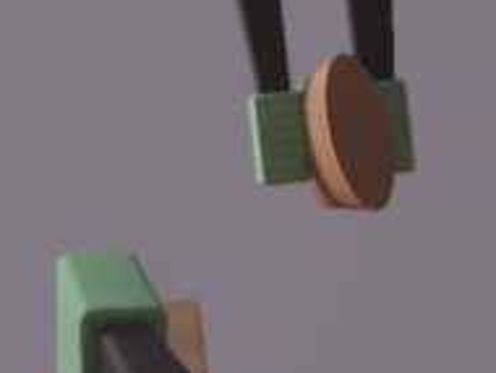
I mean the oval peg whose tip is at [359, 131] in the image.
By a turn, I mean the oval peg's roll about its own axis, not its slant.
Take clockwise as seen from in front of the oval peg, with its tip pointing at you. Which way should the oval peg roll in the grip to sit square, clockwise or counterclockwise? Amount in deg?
6 degrees clockwise

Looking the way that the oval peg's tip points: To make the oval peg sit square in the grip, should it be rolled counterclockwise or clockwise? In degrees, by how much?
6 degrees counterclockwise

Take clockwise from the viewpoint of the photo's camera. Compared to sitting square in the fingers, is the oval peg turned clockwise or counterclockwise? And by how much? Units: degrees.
6 degrees counterclockwise
